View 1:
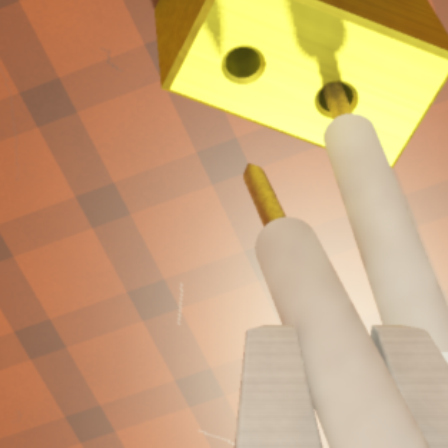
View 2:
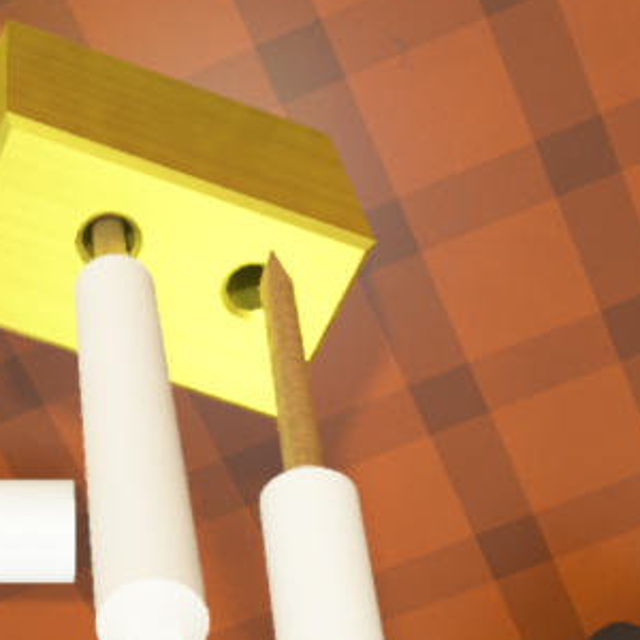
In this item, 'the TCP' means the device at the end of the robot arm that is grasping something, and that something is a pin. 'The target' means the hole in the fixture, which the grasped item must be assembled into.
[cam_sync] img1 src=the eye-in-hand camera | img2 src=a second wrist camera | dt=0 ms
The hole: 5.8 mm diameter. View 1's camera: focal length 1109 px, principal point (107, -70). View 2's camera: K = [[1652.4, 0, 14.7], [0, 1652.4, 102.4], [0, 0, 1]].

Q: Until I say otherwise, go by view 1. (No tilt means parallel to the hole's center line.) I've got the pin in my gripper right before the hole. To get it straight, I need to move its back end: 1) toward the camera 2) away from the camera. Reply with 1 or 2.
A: 2
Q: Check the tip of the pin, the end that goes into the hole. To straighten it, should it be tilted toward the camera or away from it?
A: Toward the camera
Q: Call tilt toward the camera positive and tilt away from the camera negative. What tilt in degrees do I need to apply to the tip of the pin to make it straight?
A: +14°
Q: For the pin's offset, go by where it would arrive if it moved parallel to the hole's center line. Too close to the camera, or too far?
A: Too far.
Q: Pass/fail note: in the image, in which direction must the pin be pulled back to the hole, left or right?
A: Right
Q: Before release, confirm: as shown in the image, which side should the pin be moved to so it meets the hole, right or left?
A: Right
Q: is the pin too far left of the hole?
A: yes
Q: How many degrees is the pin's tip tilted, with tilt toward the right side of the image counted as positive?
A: -5°
